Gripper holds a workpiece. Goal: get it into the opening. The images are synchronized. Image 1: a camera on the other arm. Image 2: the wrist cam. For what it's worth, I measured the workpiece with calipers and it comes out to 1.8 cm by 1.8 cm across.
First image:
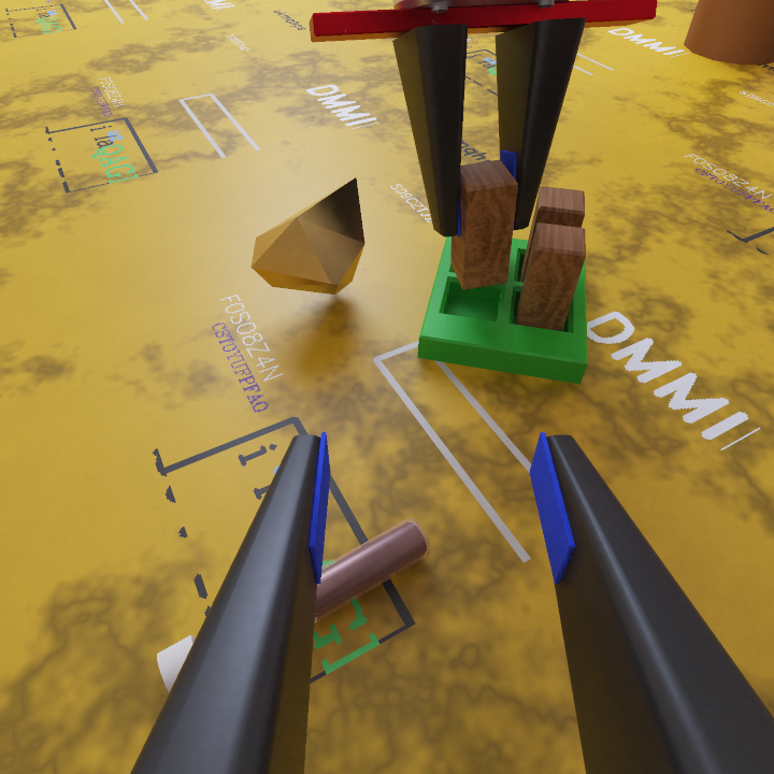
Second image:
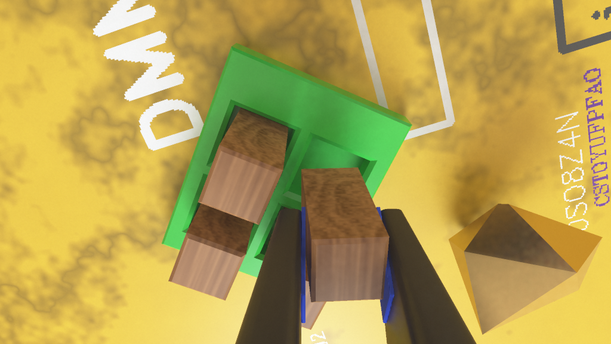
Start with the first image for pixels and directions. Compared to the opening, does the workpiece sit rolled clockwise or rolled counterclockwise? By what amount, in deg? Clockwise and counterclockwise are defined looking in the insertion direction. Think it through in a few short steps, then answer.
Across its leading end, its midline runs from (458, 278) to (497, 271)
Matched to the opening, that would run from (458, 273) to (498, 276)
So it's rolled about 23° counterclockwise
=> Counterclockwise, 23 degrees
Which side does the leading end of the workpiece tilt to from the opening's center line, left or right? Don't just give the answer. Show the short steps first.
Leading end at (478, 274)
30 mm back along its center line: (482, 207)
If it were straight, that would be at (488, 207)
The difference has a component of 5.8 px left
At about 2.76 px/mm, that's 5.8 / 2.76 = 2.1 mm
Its rear end leans asin(2.1 / 30) = 4° that way, so its leading end points right
=> Right
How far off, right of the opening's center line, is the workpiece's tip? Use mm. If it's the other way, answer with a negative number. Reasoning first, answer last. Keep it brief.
Leading end at (478, 274), opening at (473, 298)
Gap along the axis ≈ 11.7 mm
Pushed straight in, it lands at (474, 297)
Its miss has a component of 1.2 px right
Scale that way ≈ 2.4 px/mm
Offset = 1.2 / 2.4 = 0.5 mm
=> 0.5
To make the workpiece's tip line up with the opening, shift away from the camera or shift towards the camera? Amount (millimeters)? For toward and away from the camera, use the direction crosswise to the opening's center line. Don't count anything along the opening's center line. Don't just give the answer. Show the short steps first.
The first image: leading end at (478, 274), opening at (473, 298)
The second image: leading end at (328, 192), opening at (328, 177)
Let g be the gap along the axis, d the offset away from the first image's camera, and s the offset to the right in the first image
s ≈ 0.5 mm
In the first image it looks 9.4 mm out along the axis: 0.78 g + 0.62 d = 9.4
In the second image it looks -0.7 mm across the axis (right is positive): -0.5 d - 0.87 s = -0.7
Solving: g = 11.6 mm, d = 0.5 mm
=> Towards, 0.5 mm
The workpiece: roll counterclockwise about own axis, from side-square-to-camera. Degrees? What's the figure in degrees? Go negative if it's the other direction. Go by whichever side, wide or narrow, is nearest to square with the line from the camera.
19
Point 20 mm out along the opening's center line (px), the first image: (479, 258)
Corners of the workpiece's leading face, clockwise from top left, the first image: (453, 266), (491, 260), (503, 283), (464, 289)
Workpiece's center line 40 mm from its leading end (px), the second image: (347, 265)
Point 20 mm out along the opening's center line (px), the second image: (332, 202)
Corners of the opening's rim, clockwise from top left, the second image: (312, 138), (371, 162), (344, 214), (288, 192)
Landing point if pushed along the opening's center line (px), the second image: (327, 178)
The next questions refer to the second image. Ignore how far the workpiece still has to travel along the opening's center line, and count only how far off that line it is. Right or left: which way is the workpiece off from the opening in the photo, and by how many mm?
Left, 0.7 mm
